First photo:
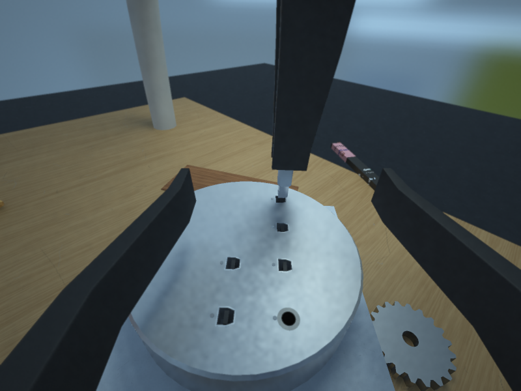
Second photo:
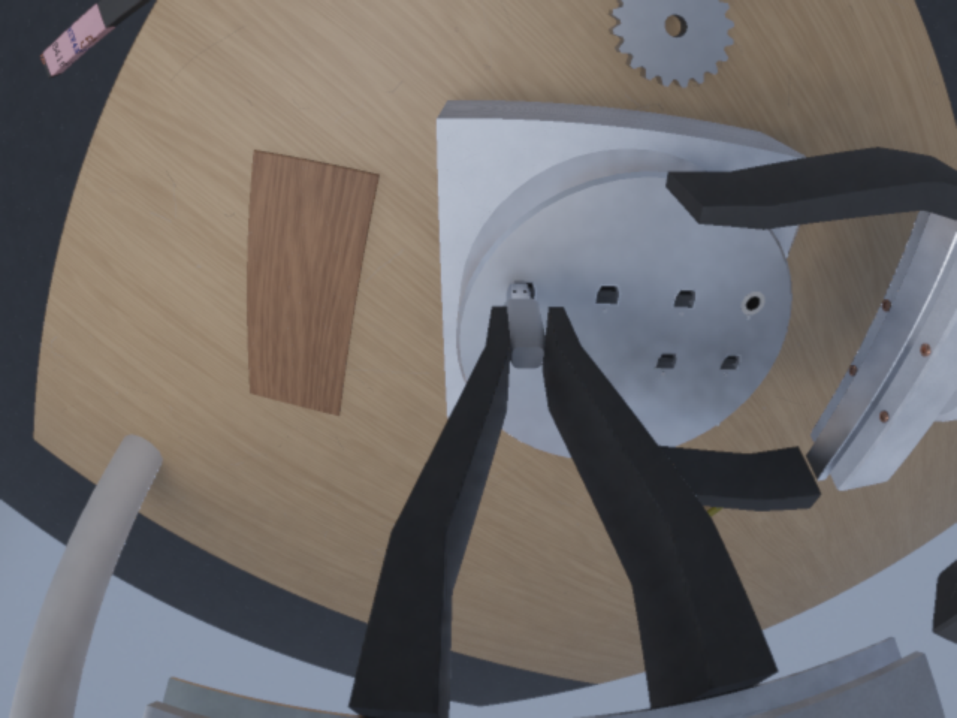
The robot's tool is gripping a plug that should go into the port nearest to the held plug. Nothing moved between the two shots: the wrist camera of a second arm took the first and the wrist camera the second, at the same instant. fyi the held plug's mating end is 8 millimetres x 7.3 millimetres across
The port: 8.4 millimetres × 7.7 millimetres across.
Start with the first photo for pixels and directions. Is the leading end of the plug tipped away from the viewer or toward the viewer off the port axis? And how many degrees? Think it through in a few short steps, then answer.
If it were straight, the plug would be seen about 53° from end-on
It's seen about 52° from end-on
Its back end leans 53 - 52 = 1° toward the viewer, so its leading end points away from the viewer
Answer: 1° away
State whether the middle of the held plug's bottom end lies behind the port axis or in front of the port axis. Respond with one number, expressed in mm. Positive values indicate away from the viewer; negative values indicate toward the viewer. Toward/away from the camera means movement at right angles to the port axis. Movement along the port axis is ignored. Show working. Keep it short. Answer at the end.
The first photo: leading end at [282, 194], port at [280, 199]
The second photo: leading end at [517, 292], port at [523, 291]
Let g be the gap along the axis, d the offset away from the first photo's camera, and s the offset to the right in the first photo
s ≈ 1.2 mm
In the first photo it looks 3.6 mm out along the axis: 0.79 g + 0.62 d = 3.6
In the second photo it looks -2.0 mm across the axis (right is positive): -0.97 d + 0.26 s = -2.0
Solving: g = 2.7 mm, d = 2.4 mm
Answer: 2.4
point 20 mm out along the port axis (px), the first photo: [282, 177]
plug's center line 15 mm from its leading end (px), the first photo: [284, 179]
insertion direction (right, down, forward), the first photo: [-0.03, 0.79, 0.61]
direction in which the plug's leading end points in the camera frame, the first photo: [-0.04, 0.78, 0.63]
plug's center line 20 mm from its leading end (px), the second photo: [522, 324]
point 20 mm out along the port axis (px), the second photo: [526, 323]
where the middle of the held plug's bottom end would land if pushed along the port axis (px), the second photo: [517, 288]
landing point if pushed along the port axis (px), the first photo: [282, 197]
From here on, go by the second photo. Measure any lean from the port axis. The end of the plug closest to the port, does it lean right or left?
It leans left.
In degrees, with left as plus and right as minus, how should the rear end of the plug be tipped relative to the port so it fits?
+2°
